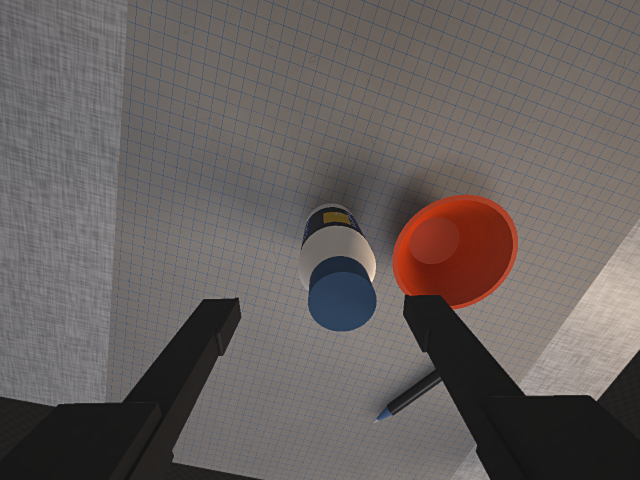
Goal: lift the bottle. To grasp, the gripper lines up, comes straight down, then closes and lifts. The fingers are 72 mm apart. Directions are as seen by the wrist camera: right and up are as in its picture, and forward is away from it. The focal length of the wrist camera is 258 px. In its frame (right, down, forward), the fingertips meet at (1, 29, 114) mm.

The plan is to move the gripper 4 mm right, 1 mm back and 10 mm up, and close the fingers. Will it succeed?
Yes.

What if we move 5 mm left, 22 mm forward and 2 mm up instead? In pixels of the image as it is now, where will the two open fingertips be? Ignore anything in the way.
(244, 293) and (381, 291)

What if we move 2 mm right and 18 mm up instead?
(244, 266) and (407, 263)
